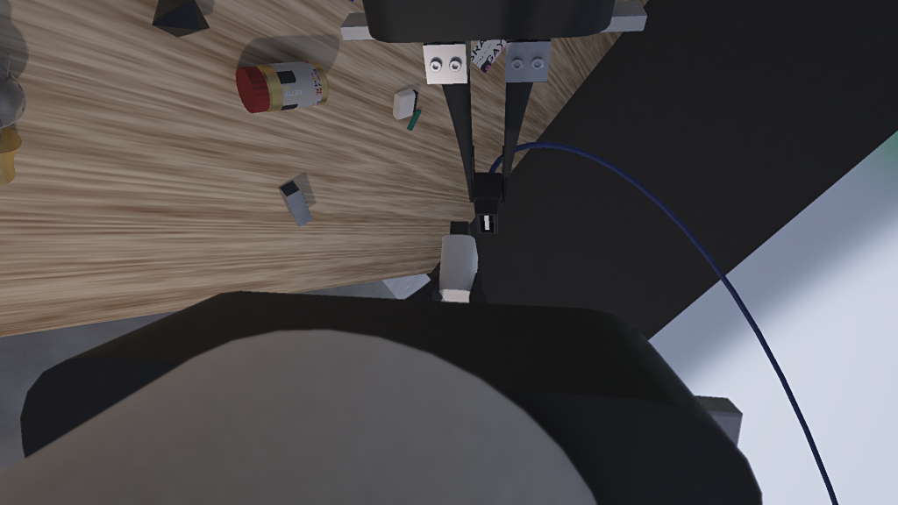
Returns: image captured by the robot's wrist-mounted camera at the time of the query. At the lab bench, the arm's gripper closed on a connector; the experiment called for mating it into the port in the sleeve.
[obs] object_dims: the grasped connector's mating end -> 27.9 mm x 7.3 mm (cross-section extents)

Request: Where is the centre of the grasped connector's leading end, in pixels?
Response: (462, 233)

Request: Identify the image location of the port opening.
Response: (486, 224)

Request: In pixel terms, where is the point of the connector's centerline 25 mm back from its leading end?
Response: (458, 290)

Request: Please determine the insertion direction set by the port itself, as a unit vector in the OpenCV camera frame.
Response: [0.07, -0.96, 0.28]

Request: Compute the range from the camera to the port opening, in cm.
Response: 23.2 cm

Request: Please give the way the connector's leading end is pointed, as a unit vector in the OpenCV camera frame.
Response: [0.07, -0.95, 0.29]

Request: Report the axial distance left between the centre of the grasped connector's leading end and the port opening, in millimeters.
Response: 23.7 mm

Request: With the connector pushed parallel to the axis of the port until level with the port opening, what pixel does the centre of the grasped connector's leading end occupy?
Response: (465, 182)

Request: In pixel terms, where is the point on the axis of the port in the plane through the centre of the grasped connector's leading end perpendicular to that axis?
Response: (484, 264)

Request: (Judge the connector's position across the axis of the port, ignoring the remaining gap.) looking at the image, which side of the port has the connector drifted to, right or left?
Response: left

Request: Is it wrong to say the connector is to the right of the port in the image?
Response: Yes

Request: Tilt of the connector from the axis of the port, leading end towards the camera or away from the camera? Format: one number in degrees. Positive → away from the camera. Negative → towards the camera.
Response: 0

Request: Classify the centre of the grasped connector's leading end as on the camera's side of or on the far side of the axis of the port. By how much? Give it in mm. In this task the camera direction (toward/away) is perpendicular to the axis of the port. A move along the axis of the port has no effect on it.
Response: camera's side, 51.3 mm

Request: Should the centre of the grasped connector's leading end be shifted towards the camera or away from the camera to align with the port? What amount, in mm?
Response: away, 51.3 mm
